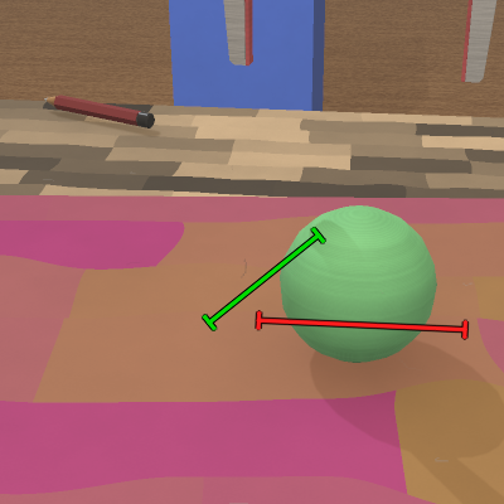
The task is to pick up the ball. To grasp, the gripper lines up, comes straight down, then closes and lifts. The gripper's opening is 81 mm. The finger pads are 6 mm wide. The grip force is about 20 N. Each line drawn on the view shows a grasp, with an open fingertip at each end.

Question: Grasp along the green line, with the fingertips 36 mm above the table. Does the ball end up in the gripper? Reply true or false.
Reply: false
